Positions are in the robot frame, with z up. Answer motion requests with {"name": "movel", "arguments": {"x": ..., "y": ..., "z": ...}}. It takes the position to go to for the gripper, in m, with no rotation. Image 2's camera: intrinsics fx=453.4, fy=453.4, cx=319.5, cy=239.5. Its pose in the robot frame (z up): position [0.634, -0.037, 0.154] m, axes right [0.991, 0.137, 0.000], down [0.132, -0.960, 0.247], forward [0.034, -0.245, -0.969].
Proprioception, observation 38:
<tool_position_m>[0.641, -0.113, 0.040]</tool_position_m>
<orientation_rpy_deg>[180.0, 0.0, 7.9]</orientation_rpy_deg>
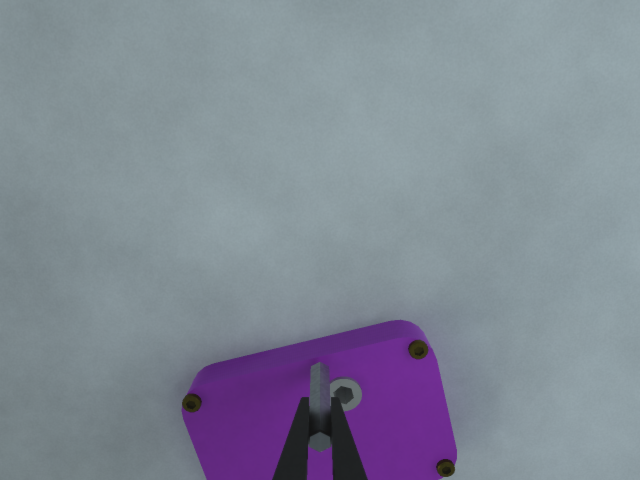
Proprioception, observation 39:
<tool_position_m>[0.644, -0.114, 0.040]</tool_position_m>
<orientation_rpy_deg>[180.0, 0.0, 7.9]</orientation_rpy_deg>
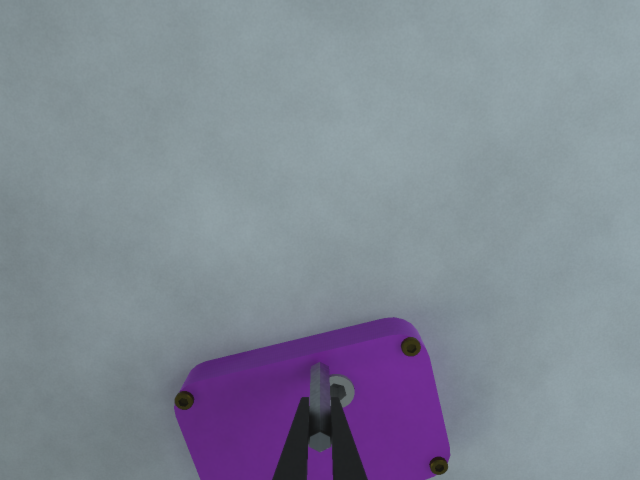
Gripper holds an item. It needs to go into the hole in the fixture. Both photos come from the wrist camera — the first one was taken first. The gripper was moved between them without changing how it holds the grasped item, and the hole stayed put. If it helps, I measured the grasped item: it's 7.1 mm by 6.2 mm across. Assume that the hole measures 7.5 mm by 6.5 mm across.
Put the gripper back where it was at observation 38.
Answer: {"name": "movel", "arguments": {"x": 0.641, "y": -0.113, "z": 0.040}}
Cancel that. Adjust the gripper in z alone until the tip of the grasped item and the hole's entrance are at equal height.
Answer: {"name": "movel", "arguments": {"x": 0.644, "y": -0.114, "z": 0.039}}
